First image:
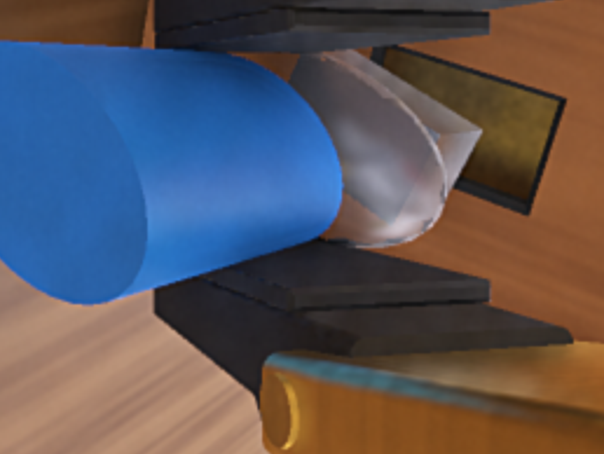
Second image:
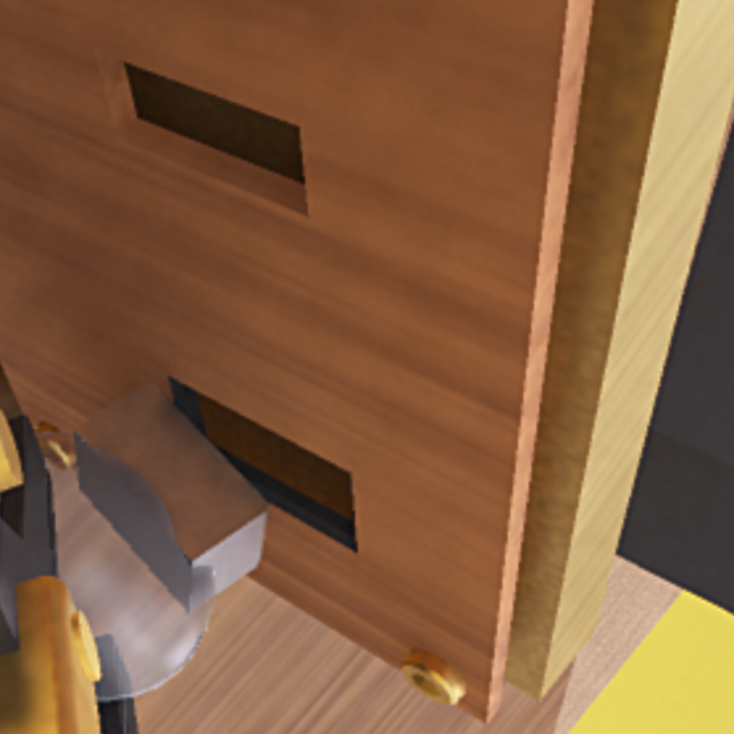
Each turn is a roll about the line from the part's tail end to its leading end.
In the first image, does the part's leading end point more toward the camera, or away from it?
away
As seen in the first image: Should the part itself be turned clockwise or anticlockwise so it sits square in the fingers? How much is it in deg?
anticlockwise, 30°
